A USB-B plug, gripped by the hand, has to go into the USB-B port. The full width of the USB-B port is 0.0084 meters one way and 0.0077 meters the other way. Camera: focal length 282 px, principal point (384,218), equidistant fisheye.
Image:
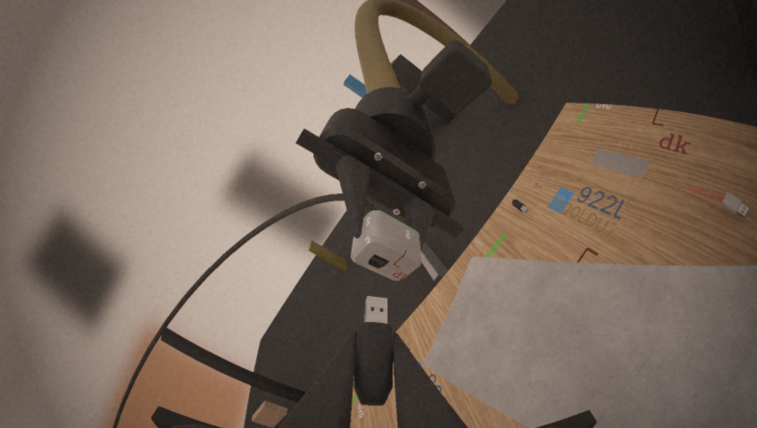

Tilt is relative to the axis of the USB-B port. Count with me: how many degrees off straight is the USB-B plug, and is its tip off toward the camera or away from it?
5 degrees, toward the camera.
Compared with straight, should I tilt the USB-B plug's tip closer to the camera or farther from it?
Farther from the camera.
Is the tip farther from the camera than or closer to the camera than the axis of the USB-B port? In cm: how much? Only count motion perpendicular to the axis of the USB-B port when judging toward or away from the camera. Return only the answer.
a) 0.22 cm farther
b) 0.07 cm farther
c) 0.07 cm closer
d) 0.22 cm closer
d
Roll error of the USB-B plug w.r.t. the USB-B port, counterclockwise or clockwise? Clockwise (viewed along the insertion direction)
Counterclockwise
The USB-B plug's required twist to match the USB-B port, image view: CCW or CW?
CW
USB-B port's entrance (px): (377,262)
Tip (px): (375,300)
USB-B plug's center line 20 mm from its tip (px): (374,347)
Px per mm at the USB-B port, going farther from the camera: 1.4
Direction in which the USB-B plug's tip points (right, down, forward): [0.01, -0.70, 0.71]
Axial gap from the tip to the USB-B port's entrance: 2.29 cm
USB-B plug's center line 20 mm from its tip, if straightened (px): (373,345)
